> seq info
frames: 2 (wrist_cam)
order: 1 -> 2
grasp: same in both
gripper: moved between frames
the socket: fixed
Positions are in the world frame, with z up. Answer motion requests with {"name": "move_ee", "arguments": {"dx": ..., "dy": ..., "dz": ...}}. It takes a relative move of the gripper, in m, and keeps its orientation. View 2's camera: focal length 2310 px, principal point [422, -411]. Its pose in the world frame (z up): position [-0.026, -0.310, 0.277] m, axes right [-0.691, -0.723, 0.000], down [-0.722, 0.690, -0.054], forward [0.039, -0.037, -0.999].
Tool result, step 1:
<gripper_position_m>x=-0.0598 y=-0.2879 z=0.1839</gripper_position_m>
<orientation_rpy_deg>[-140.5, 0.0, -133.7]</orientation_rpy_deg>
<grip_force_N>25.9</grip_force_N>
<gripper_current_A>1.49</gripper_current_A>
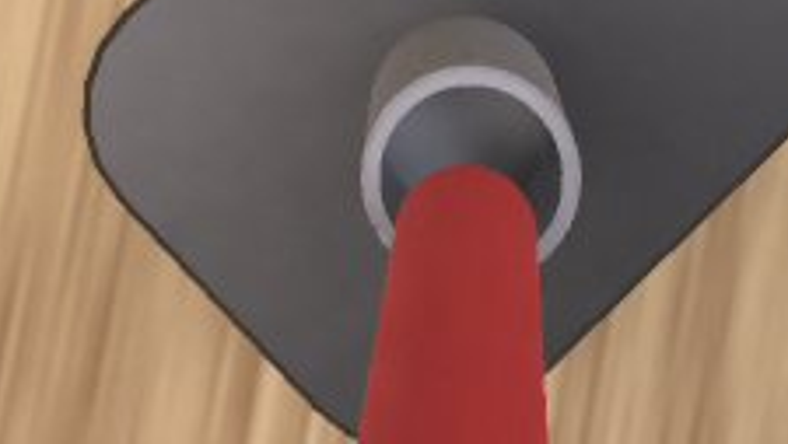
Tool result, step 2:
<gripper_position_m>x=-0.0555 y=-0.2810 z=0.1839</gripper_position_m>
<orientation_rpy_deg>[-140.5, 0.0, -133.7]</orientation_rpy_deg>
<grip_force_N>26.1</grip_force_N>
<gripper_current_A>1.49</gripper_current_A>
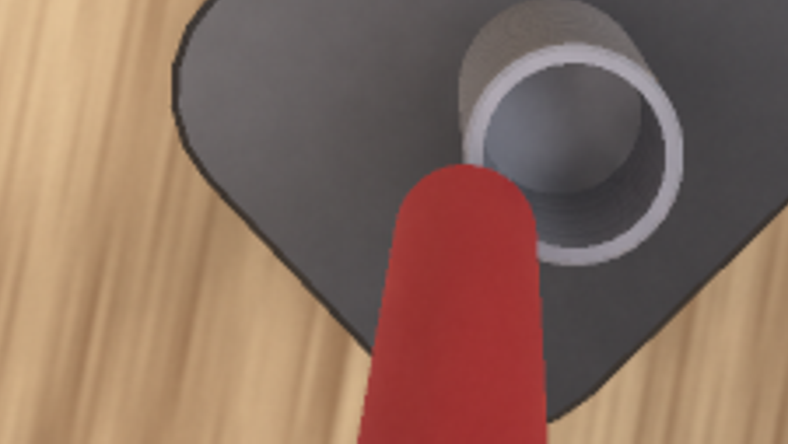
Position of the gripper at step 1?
x=-0.0598 y=-0.2879 z=0.1839
